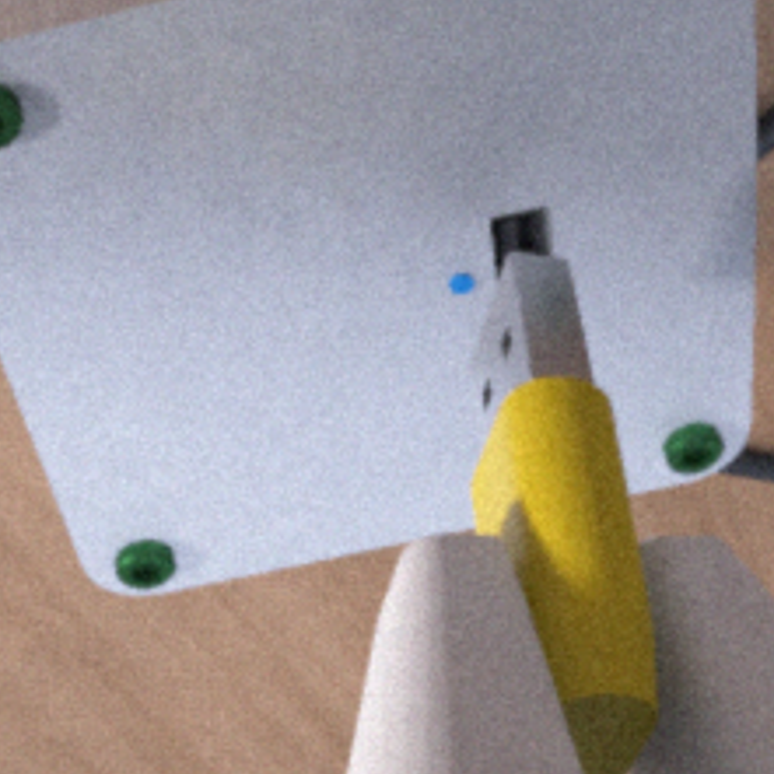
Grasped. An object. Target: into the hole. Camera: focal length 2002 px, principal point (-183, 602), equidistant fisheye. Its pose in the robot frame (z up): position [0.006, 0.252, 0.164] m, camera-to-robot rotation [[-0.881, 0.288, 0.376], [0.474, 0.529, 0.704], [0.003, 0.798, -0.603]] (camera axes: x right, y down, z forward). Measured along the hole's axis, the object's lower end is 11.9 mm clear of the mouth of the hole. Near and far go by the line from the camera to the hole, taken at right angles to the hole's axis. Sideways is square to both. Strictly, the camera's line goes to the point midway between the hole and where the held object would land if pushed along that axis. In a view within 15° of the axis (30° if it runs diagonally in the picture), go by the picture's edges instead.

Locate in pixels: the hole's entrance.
(525, 268)

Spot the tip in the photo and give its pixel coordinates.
(517, 313)

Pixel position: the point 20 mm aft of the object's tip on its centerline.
(554, 537)

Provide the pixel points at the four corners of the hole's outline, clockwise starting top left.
(488, 218), (549, 205), (559, 315), (501, 328)

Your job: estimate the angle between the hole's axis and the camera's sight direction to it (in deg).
47

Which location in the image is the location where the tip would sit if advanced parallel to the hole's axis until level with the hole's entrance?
(479, 200)

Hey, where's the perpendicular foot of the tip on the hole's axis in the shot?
(562, 380)

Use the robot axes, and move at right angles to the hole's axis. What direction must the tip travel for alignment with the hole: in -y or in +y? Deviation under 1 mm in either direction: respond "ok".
+y

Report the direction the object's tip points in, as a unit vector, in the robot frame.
[-0.10, 0.03, -0.99]

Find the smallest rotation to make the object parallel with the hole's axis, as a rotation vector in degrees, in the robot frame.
[-2, -6, 0]

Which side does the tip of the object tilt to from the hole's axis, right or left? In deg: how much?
6 deg right

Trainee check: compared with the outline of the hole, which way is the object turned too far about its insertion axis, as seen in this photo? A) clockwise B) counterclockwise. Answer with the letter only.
A

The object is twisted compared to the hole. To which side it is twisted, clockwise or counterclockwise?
Clockwise

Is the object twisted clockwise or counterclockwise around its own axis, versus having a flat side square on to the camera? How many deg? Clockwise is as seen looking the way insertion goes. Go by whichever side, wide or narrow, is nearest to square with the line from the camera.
22 deg clockwise

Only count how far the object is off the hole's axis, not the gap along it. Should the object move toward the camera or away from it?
away
